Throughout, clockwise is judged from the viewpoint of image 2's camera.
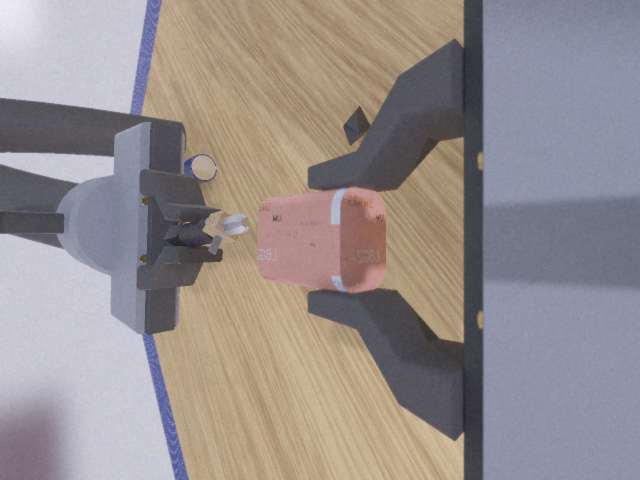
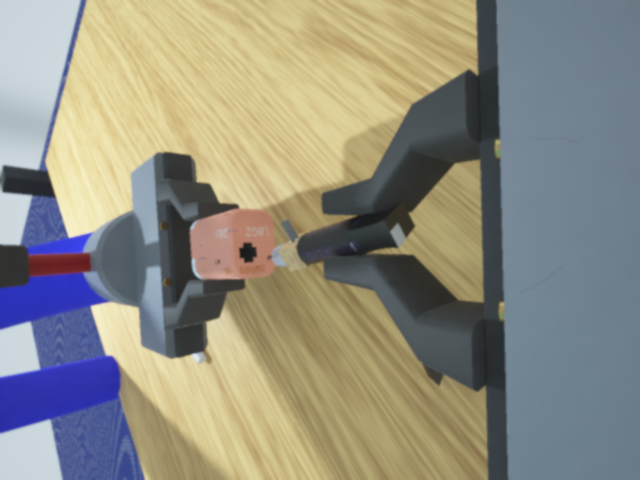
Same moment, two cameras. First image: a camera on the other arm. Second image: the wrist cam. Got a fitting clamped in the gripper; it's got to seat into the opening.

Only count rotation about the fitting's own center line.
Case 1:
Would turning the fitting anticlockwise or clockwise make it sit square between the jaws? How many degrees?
clockwise, 30°

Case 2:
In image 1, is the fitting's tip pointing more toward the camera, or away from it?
toward
